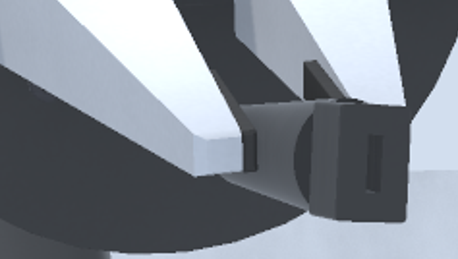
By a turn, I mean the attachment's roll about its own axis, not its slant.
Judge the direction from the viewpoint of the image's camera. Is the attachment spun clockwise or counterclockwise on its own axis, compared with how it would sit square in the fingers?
Clockwise
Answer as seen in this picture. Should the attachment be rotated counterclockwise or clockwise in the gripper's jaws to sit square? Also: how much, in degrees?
Counterclockwise, 9°
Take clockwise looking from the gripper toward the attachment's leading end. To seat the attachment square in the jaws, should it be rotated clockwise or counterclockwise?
Clockwise
